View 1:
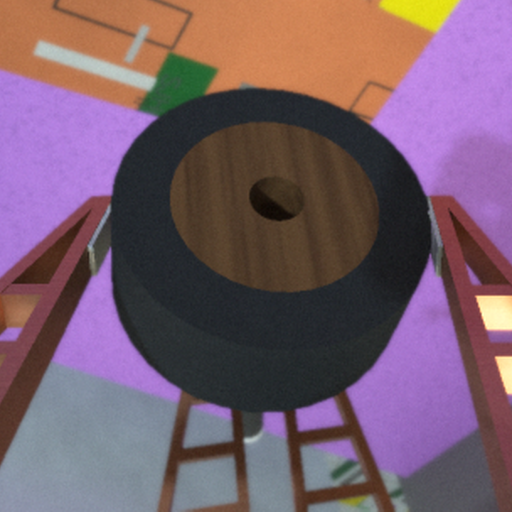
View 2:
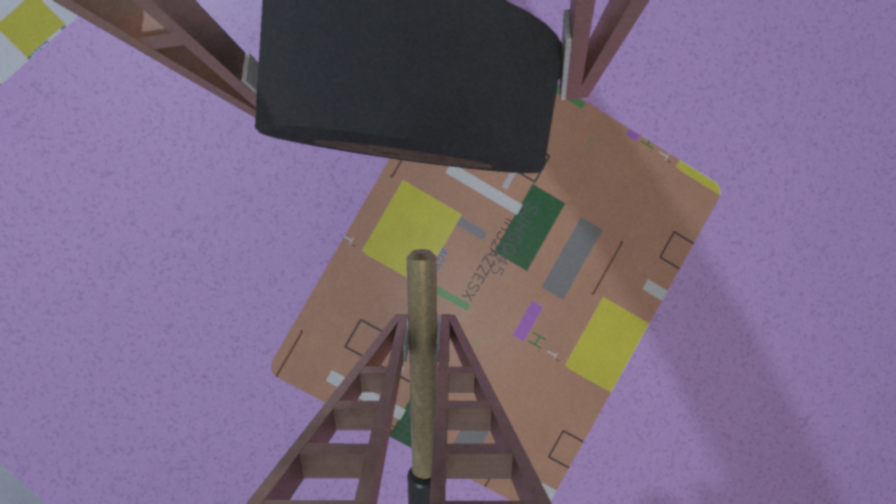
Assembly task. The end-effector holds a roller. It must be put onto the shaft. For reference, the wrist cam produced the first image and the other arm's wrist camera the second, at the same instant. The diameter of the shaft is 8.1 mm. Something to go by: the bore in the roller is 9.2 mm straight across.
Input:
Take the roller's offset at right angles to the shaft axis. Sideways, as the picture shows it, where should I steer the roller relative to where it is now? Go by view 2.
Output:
Further right
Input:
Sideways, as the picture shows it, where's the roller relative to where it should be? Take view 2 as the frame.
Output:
Too far left
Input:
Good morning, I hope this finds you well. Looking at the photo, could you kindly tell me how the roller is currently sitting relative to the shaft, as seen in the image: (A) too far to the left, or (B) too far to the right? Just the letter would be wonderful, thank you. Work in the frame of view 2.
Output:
A
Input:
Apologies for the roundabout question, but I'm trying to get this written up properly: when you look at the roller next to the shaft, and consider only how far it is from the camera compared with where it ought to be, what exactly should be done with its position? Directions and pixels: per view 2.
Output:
Move it farther from the camera
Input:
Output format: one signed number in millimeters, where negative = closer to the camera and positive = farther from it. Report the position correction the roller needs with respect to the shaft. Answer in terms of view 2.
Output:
27
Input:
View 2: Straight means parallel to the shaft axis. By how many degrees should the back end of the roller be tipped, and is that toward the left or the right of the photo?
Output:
8°, toward the left.
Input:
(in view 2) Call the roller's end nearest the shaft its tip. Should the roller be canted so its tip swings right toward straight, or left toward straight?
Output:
Right
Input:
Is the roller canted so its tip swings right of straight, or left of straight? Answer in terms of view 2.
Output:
Left
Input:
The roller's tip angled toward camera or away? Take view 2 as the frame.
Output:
toward
